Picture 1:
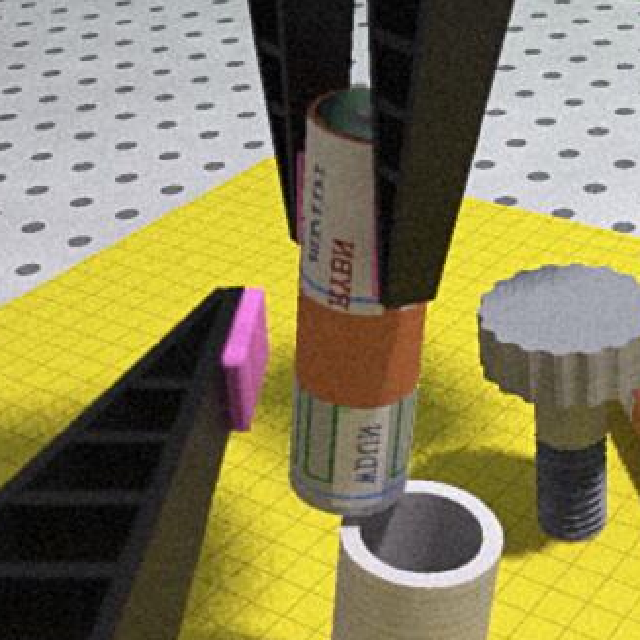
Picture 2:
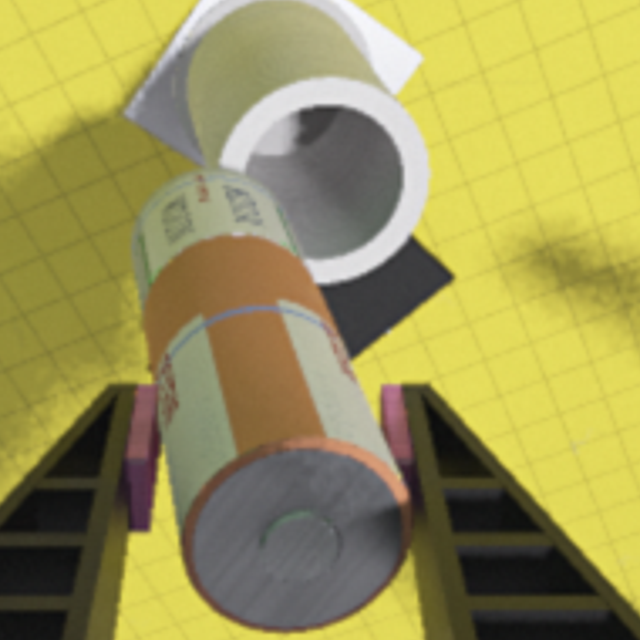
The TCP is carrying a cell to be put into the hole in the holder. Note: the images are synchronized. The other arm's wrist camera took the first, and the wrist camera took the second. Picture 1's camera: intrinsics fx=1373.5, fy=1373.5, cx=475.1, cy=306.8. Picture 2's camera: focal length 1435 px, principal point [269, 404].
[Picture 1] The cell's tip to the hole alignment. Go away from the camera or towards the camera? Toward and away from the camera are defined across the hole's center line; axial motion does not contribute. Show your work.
Picture 1: tip at [347, 479], hole at [421, 531]
Picture 2: tip at [211, 243], hole at [323, 184]
Let g be the gap along the axis, d the offset away from picture 1's camera, and s the offset to the right in picture 1
s ≈ -13.8 mm
In picture 1 it looks 7.6 mm out along the axis: 0.77 g + 0.64 d + 0.02 s = 7.6
In picture 2 it looks 0.1 mm out along the axis: 0.37 g - 0.8 d - 0.48 s = 0.1
Solving: g = 2.5 mm, d = 9.3 mm
So: Towards
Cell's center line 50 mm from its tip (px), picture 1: [368, 230]
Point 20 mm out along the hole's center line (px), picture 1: [433, 437]
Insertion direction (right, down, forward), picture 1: [-0.11, 0.86, 0.50]
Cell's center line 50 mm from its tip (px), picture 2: [266, 430]
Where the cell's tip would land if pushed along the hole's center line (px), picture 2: [209, 236]
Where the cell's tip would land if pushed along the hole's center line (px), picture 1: [346, 490]

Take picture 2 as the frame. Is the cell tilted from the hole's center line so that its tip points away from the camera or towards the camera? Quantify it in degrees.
0°
